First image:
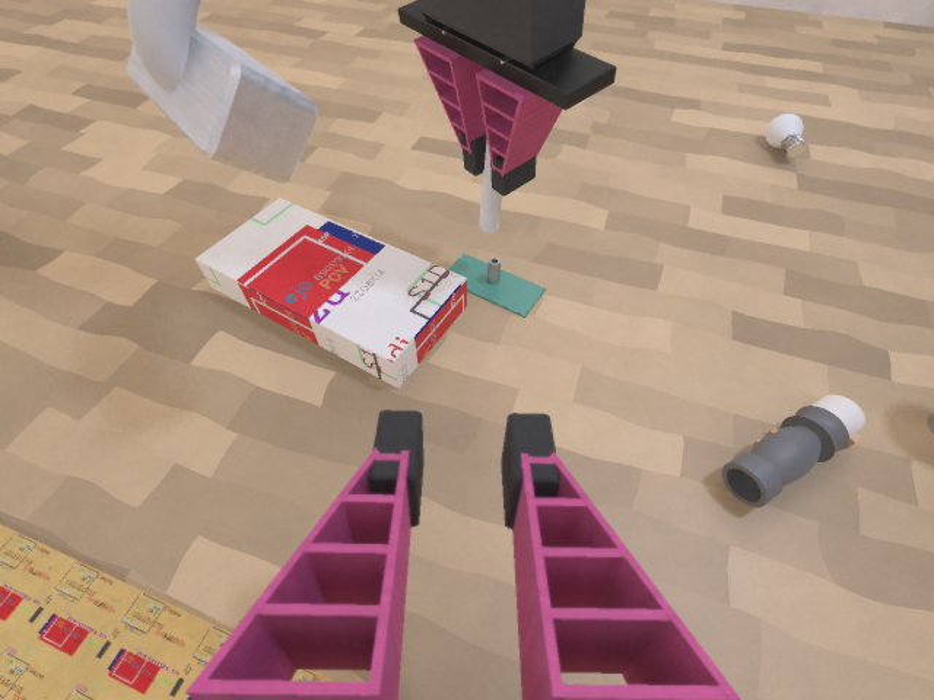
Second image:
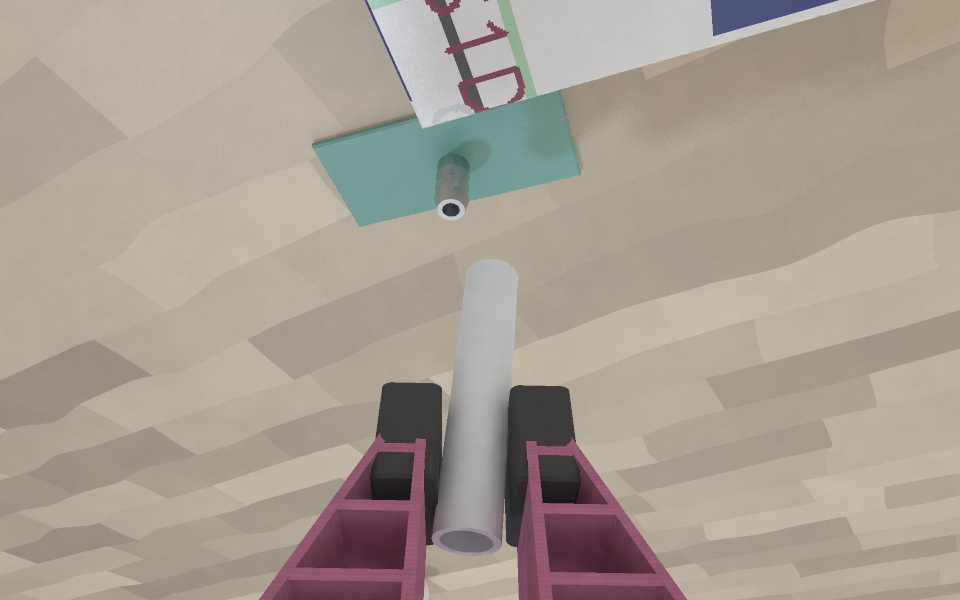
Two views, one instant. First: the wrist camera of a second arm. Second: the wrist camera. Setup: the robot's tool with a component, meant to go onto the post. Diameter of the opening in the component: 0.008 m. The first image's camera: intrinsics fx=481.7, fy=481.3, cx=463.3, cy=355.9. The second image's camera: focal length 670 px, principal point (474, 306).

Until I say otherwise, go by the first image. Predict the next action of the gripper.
Tilt the component's tail end 2.8° left and 3.1° farther from the camera, pivoting on its leading end. Shift the component 4.1 mm right and 8.1 mm closer to the camera. Then push it straight on.
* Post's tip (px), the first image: (494, 261)
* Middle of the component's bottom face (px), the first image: (488, 226)
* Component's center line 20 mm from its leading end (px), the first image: (492, 195)
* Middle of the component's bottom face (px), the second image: (492, 276)
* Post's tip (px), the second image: (451, 209)
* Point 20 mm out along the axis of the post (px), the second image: (447, 278)
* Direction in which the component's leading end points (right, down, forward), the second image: [0.09, -0.75, 0.66]
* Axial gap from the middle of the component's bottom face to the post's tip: 16.8 mm
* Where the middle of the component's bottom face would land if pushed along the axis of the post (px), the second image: (491, 219)
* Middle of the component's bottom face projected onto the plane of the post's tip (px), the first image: (487, 250)
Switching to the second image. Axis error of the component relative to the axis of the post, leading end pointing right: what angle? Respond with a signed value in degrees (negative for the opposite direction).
4.2
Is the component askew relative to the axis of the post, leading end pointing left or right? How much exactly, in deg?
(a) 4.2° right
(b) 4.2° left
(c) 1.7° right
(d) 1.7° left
a
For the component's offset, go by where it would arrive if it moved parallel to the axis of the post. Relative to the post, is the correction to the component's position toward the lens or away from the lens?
Toward the lens
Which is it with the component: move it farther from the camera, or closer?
Move it closer to the camera, 2.5 mm.
